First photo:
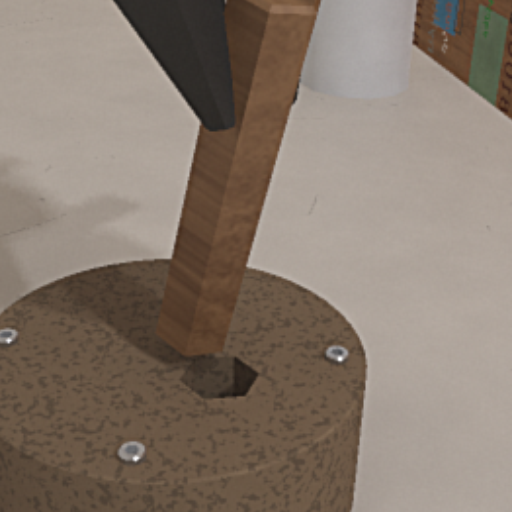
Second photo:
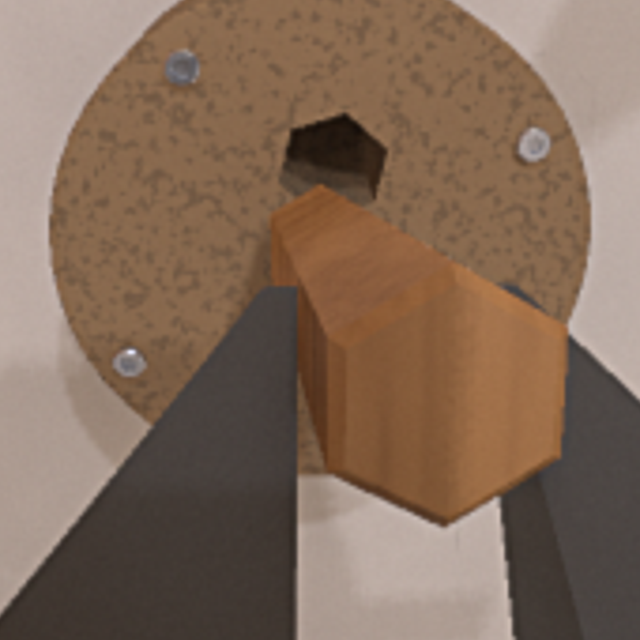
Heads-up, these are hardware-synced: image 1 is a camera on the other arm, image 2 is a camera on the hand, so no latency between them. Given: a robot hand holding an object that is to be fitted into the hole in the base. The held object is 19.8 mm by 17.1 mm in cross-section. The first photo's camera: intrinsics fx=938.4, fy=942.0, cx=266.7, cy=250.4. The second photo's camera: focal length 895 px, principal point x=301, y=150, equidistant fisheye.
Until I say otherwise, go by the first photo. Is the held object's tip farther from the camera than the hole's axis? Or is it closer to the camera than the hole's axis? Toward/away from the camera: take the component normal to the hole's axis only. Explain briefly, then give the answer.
The first photo: tip at x=192, y=332, hole at x=219, y=376
The second photo: tip at x=319, y=241, hole at x=333, y=166
Let g be the gap along the axis, d the offset away from the first photo's camera, and s the offset to the right in the first photo
s ≈ -6.9 mm
In the first photo it looks 11.0 mm out along the axis: 0.82 g + 0.57 d + 0.01 s = 11.0
In the second photo it looks -4.4 mm across the axis (right is positive): -0.87 d - 0.49 s = -4.4
Solving: g = 7.3 mm, d = 8.9 mm
Final answer: Farther

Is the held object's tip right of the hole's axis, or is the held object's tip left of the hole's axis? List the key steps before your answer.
Tip at x=192, y=332, hole at x=219, y=376
Gap along the axis ≈ 7.2 mm
Pushed straight in, it lands at x=192, y=356
Its miss has a component of 27.6 px left
Scale that way ≈ 3.98 px/mm
Offset = 27.6 / 3.98 = 6.9 mm
Final answer: Left

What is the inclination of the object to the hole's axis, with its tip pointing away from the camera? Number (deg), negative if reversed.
+13

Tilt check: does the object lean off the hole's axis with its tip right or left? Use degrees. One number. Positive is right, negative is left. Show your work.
Tip at x=192, y=332
50 mm back along its center line: x=231, y=172
If it were straight, that would be at x=192, y=145
The difference has a component of 39.2 px right
At about 4.48 px/mm, that's 39.2 / 4.48 = 8.8 mm
Its rear end leans asin(8.8 / 50) = 10° that way, so its tip points left
Final answer: -10

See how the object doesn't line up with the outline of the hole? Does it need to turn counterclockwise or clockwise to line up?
clockwise

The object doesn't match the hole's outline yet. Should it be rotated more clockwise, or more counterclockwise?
It should be rotated more clockwise.

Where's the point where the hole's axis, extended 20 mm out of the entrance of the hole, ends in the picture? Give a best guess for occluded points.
x=220, y=307

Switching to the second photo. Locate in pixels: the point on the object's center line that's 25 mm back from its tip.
x=336, y=262

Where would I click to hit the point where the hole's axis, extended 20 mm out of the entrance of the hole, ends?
x=340, y=207

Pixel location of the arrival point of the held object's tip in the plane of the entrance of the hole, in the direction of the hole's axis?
x=318, y=225
